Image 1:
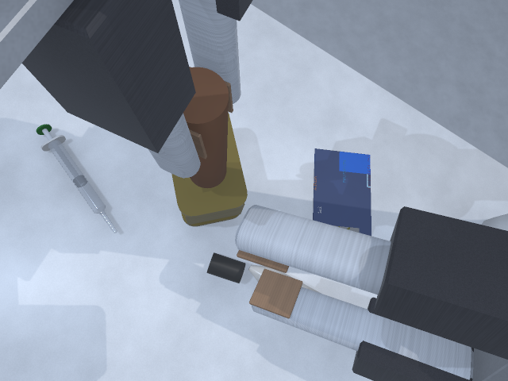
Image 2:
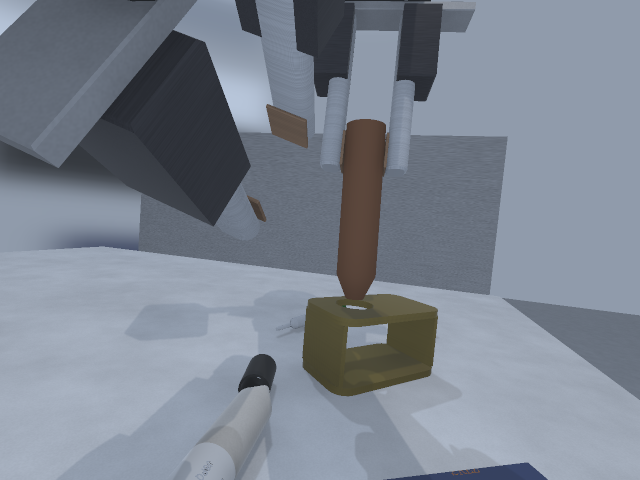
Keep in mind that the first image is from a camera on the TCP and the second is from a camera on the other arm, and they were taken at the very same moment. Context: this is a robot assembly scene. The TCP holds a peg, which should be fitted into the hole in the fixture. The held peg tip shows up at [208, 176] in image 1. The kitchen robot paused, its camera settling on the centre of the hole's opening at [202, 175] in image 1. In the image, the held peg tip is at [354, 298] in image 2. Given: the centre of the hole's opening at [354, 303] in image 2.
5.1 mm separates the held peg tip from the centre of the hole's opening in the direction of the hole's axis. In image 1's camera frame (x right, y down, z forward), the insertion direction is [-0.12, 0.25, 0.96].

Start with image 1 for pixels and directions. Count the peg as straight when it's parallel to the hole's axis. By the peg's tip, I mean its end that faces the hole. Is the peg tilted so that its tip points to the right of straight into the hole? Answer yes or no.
yes
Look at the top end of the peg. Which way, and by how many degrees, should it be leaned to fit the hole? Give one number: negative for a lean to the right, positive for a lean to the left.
-2°
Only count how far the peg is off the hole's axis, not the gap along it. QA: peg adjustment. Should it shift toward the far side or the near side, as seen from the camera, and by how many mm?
Far side, 3 mm
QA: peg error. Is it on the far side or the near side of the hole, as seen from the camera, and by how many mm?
Near side, 3 mm
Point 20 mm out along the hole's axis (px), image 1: [201, 166]
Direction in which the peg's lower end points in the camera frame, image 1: [-0.09, 0.24, 0.97]
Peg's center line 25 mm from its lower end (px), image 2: [356, 261]
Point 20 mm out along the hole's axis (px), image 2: [357, 275]
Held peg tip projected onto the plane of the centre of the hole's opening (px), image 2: [353, 305]
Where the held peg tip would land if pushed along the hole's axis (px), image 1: [208, 178]
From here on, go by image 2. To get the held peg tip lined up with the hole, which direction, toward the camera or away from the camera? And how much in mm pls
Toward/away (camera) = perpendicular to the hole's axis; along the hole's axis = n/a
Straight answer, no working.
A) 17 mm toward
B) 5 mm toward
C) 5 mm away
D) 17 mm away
C
